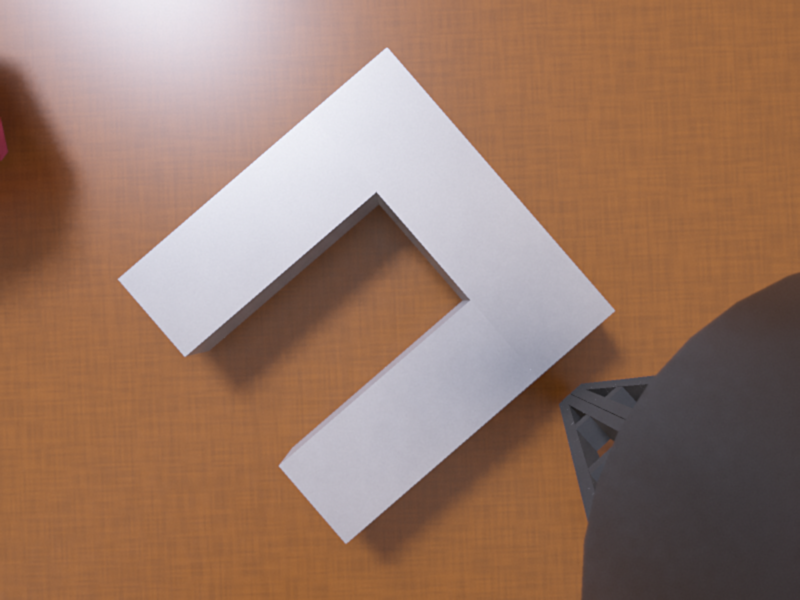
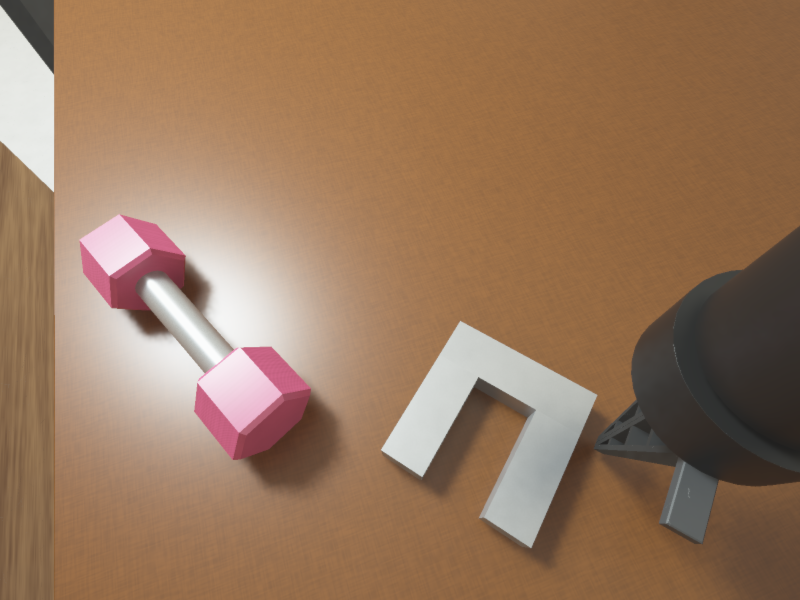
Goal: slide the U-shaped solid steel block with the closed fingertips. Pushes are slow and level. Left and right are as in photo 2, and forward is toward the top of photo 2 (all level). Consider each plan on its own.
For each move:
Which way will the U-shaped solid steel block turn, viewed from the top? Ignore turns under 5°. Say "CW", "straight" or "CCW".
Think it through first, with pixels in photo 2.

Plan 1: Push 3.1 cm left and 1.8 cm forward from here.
Center of mass: [493, 417]
Path: [600, 444] to [549, 417]
Looking along the push, its line passes 2.0 cm right of the center of mass.
Pushing on the right turns it counterclockwise.
Answer: CCW

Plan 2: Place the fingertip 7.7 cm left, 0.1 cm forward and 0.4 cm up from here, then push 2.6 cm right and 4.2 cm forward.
Center of mass: [493, 417]
Path: [484, 443] to [516, 380]
Looking along the push, its line passes 0.2 cm right of the center of mass.
That leaves almost no lever to turn it.
Answer: straight
